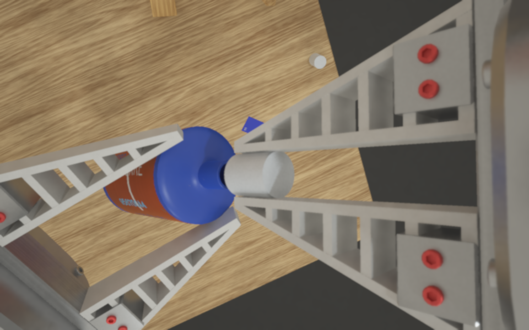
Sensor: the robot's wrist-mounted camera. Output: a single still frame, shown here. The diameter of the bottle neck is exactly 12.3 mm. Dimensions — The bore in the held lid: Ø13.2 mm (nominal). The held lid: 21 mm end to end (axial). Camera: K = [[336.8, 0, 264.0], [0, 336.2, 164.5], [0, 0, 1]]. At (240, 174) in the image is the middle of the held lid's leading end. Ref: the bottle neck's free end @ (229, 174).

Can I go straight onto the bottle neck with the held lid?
Yes. It's lined up and straight, so push it straight on.

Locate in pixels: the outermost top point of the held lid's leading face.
(240, 153)

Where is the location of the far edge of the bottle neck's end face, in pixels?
(240, 174)

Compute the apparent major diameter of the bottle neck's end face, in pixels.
30 px

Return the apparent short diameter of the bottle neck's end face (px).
23 px

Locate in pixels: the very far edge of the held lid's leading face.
(255, 174)

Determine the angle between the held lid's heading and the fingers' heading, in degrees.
0°

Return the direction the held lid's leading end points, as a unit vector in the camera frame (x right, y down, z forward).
[-0.71, 0.03, 0.70]

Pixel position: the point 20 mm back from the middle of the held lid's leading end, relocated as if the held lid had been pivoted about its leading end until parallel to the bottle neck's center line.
(277, 174)

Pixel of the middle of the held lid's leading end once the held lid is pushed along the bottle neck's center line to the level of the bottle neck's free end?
(229, 174)

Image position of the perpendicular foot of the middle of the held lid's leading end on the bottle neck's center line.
(240, 174)

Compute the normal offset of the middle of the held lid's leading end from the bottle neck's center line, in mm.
0 mm

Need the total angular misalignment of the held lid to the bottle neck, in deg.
0°
